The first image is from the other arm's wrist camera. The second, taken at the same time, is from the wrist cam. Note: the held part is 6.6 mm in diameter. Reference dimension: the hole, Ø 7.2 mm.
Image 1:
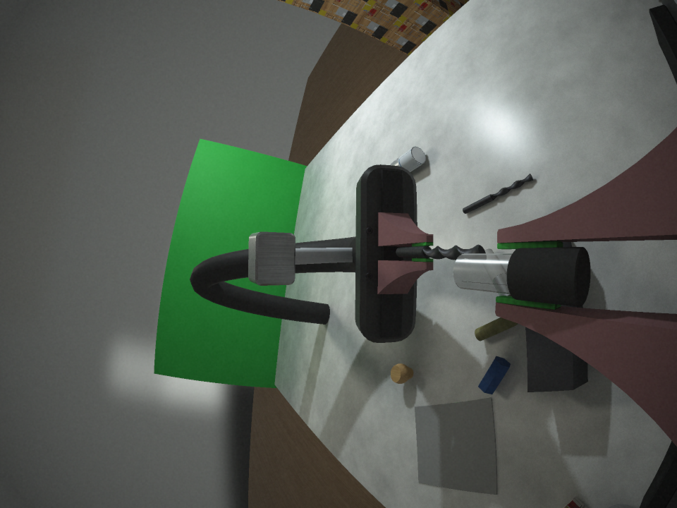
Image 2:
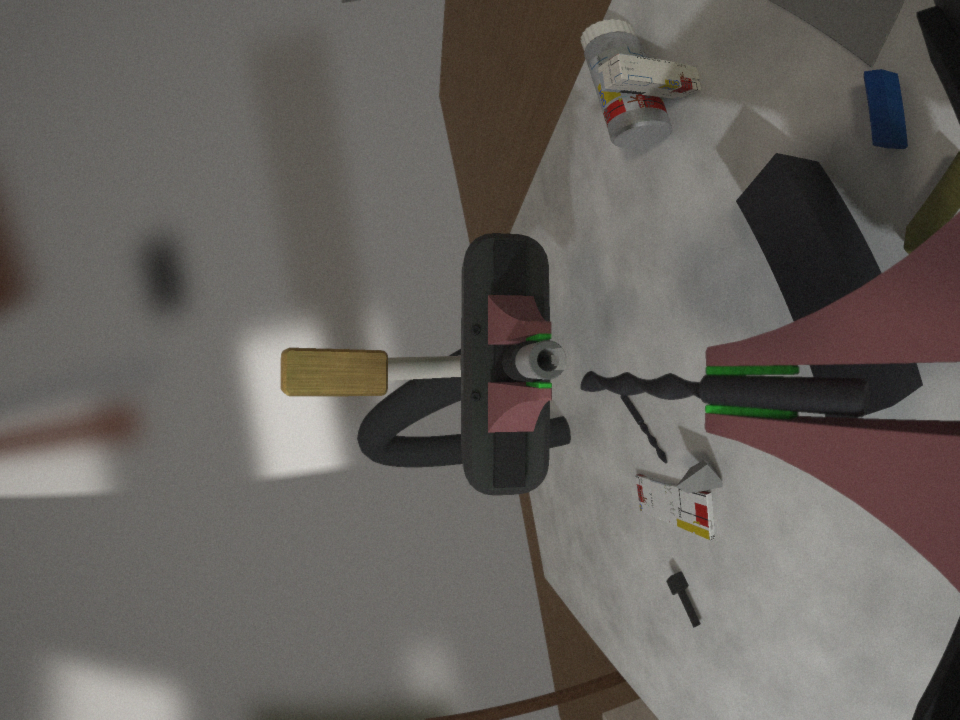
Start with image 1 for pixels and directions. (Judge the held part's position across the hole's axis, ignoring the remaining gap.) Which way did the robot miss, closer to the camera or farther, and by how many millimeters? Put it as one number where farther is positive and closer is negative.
+12 mm
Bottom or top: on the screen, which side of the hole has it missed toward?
top
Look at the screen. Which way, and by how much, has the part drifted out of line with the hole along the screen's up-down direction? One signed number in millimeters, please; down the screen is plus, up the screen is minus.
-7 mm
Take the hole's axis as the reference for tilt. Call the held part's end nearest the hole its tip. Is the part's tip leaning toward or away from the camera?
It's leaning toward the camera.
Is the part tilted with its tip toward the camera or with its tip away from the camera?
It's tilted 16° with its tip toward the camera.
